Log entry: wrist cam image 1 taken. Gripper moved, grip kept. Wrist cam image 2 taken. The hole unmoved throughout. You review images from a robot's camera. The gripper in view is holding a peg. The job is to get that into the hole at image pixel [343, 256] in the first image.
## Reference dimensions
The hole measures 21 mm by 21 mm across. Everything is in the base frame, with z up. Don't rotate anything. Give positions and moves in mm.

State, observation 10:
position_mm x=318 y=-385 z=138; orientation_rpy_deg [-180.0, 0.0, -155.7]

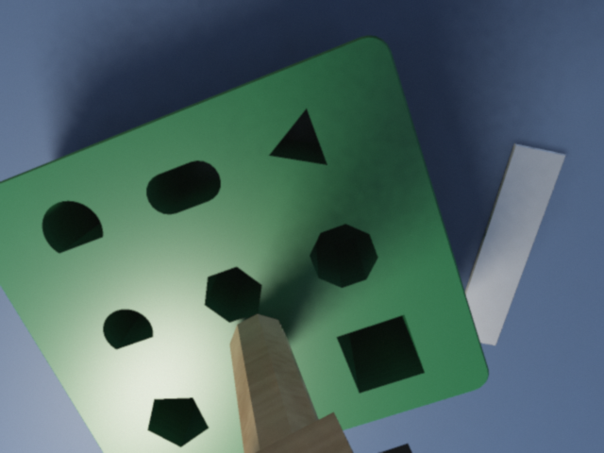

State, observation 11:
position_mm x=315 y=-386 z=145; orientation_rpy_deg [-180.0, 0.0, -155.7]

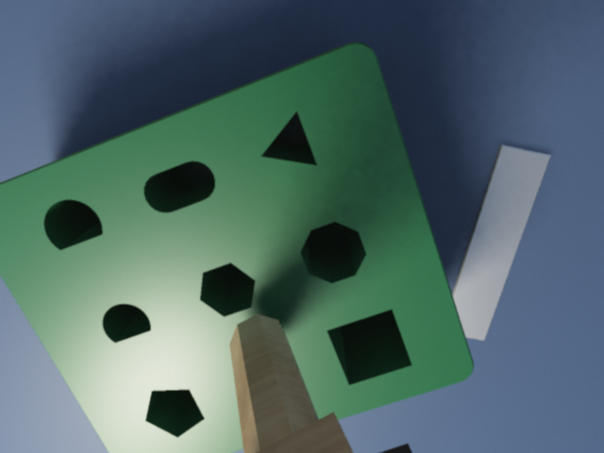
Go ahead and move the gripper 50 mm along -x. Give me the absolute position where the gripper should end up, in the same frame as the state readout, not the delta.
x=265 y=-386 z=145
